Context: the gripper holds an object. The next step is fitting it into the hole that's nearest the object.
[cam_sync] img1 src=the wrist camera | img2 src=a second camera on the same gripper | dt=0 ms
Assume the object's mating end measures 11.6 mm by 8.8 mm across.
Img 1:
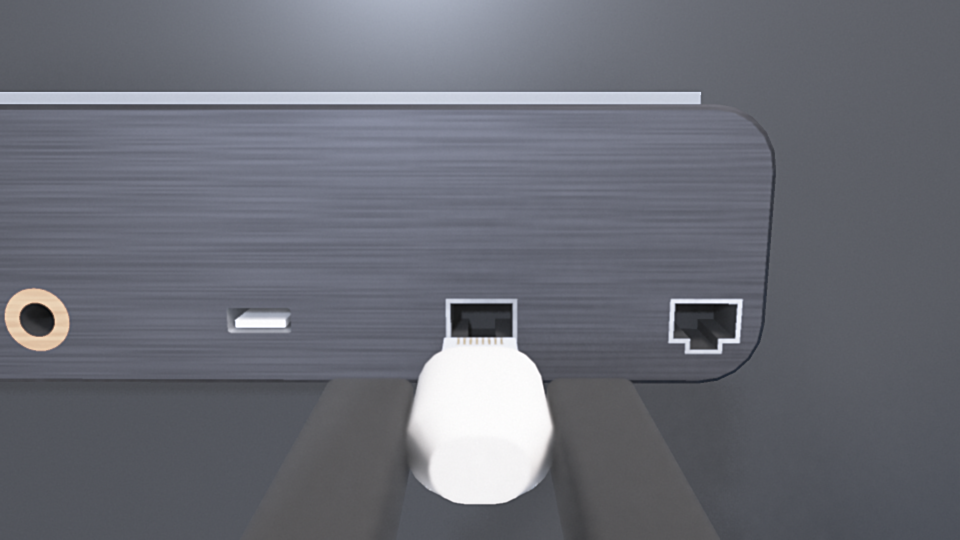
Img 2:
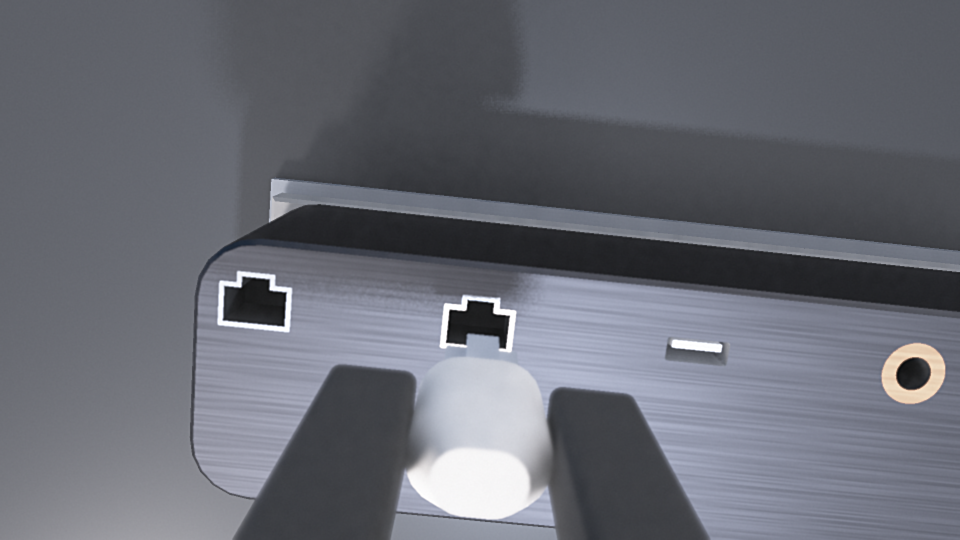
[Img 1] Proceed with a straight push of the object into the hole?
Yes. It's lined up and straight, so slide it straight in.
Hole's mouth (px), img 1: x=481, y=320
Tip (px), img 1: x=479, y=357
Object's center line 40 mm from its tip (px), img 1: x=479, y=465
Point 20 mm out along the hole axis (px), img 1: x=481, y=352
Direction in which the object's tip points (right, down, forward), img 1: [0.00, -0.20, 0.98]
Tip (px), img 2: x=479, y=367
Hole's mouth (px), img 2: x=477, y=329
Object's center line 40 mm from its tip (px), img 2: x=479, y=479
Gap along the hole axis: 22.7 mm
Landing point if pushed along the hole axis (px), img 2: x=478, y=329
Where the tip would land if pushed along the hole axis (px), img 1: x=480, y=320
